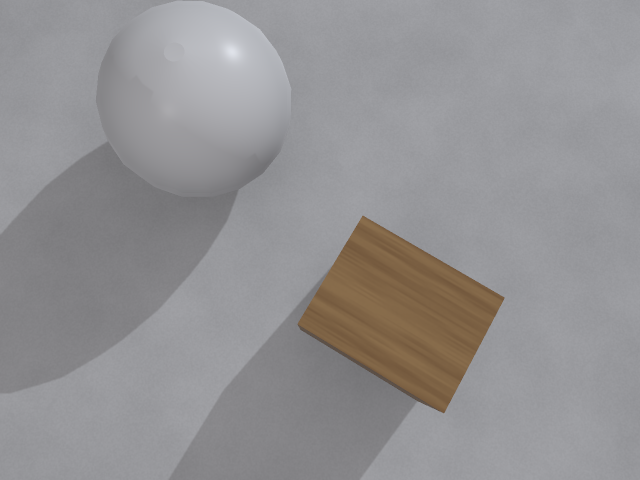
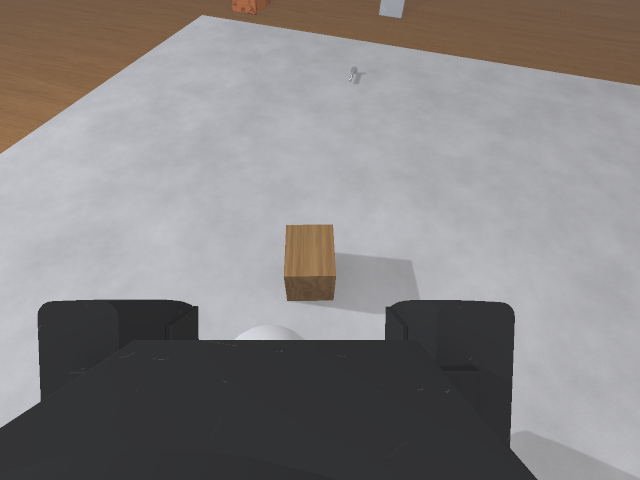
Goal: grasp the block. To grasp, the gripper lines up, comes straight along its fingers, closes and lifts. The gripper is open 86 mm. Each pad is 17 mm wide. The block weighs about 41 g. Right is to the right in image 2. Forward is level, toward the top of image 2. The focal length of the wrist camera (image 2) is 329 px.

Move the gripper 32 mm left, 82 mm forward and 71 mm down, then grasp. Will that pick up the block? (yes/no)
no

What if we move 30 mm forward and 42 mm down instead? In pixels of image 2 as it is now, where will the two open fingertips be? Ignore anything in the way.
[228, 303] and [367, 304]

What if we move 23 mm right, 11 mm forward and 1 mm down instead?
[251, 303] and [427, 304]
